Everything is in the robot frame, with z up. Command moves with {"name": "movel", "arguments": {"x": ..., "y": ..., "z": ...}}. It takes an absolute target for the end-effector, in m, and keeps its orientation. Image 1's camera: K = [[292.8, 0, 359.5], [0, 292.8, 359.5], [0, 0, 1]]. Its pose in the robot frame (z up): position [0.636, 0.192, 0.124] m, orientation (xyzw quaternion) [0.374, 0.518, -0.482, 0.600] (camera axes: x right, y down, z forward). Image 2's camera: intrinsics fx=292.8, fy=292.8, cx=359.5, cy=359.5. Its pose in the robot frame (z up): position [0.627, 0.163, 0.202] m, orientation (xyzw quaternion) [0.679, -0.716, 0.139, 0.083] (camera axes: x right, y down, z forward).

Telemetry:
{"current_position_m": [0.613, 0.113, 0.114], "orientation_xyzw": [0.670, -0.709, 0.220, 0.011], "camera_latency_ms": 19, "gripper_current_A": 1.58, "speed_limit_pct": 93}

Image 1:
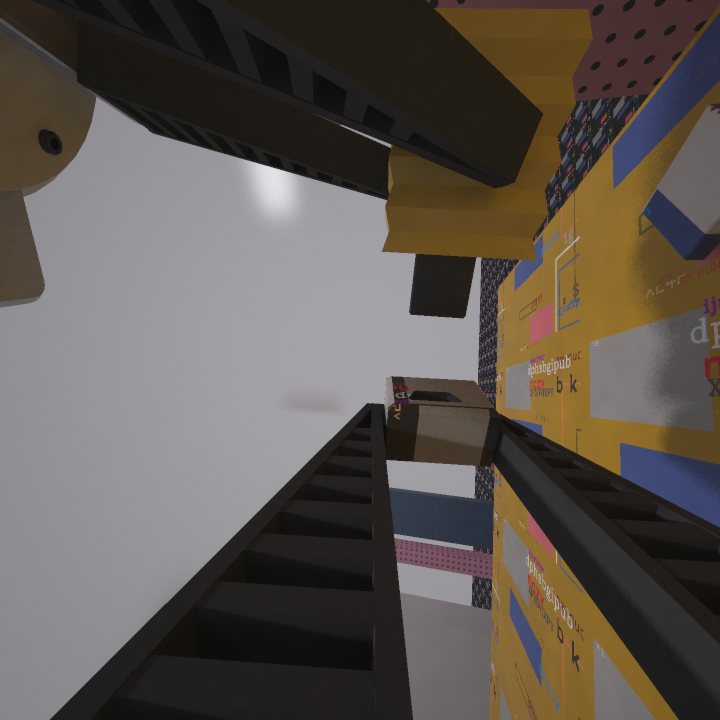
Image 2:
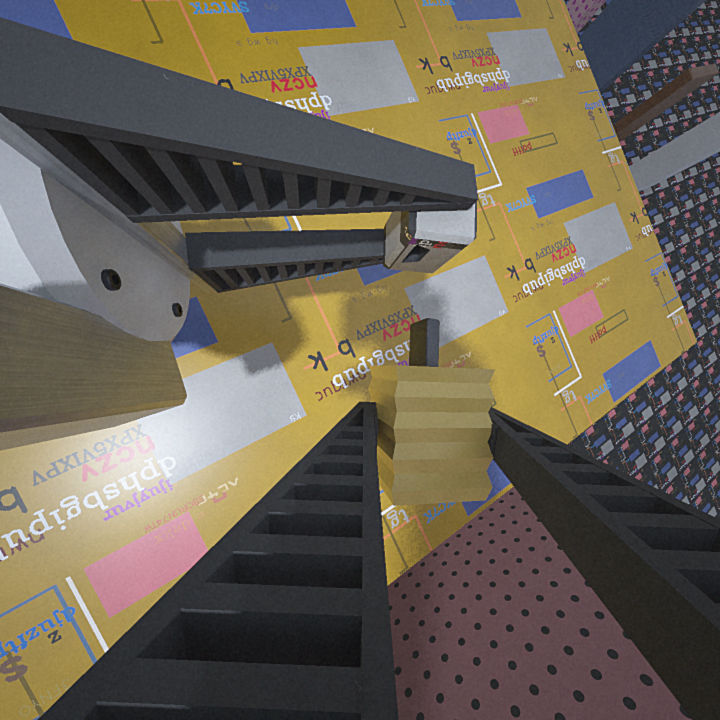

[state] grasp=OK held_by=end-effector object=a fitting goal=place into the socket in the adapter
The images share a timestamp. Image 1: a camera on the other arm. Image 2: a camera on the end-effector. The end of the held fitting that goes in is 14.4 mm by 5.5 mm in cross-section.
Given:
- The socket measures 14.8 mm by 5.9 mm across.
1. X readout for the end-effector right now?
0.613 m
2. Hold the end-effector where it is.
{"name": "movel", "arguments": {"x": 0.613, "y": 0.113, "z": 0.114}}
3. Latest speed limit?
93%
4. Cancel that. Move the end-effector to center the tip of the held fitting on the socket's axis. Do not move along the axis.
{"name": "movel", "arguments": {"x": 0.613, "y": 0.116, "z": 0.112}}
